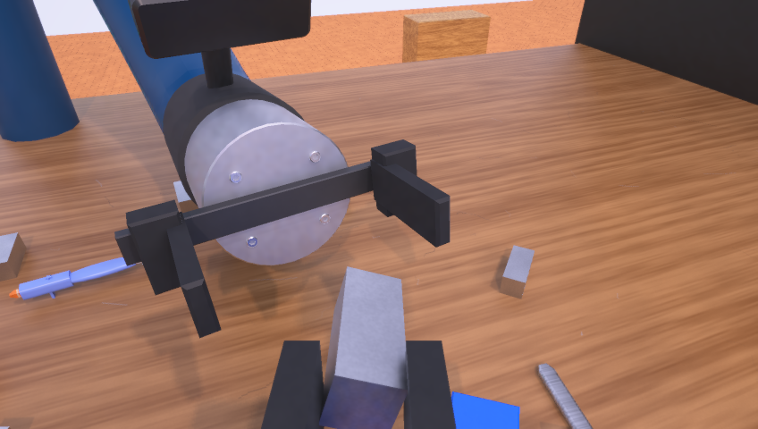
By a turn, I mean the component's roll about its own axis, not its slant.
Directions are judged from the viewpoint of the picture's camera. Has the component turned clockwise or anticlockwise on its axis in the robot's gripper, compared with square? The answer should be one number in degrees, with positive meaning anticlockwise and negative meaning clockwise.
-16
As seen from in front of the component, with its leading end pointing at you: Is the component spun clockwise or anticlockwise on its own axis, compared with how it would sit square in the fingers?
anticlockwise
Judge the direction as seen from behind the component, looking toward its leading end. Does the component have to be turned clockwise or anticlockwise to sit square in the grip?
anticlockwise
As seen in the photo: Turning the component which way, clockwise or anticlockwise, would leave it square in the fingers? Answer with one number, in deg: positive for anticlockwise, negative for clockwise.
16
